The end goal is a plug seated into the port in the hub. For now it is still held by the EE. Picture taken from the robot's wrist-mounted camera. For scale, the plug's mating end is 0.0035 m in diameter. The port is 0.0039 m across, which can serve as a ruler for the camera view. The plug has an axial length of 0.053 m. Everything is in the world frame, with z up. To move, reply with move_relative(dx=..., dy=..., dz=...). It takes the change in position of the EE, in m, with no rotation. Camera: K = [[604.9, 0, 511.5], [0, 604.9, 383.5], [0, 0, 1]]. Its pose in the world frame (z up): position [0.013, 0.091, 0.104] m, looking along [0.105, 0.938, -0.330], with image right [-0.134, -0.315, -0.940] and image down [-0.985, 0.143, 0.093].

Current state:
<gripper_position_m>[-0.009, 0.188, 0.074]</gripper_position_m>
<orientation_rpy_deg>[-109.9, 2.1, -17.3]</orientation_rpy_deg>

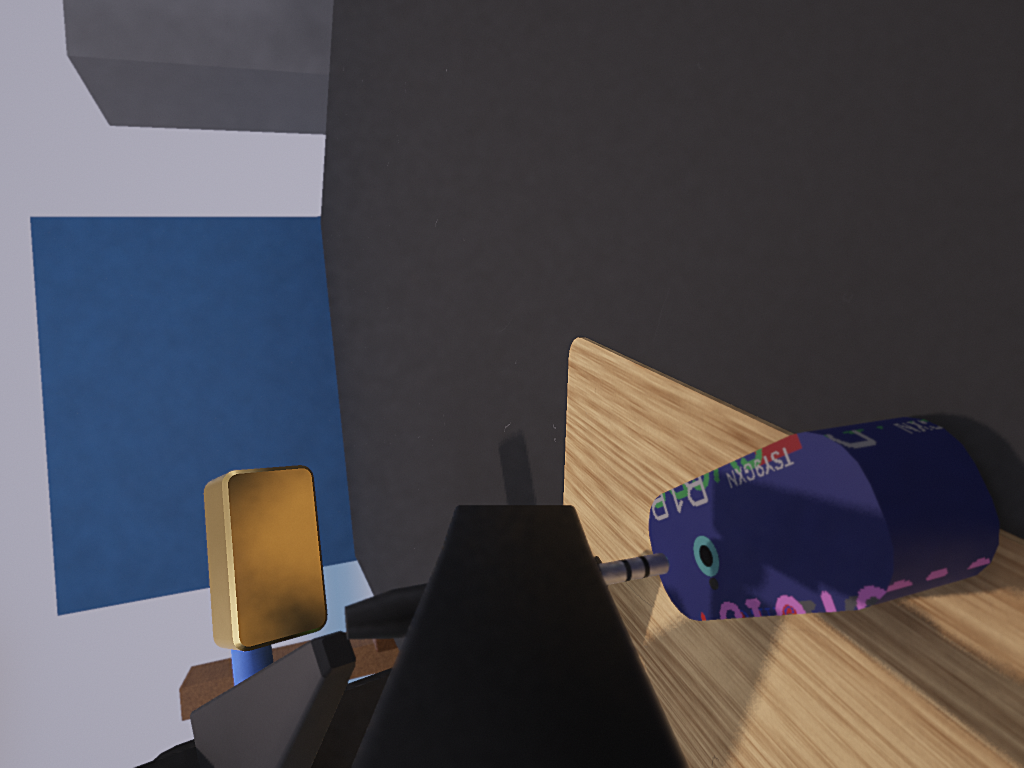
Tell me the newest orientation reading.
[-109.9, 2.1, -17.3]
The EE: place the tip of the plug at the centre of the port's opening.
move_relative(dx=0.000, dy=-0.001, dz=-0.008)
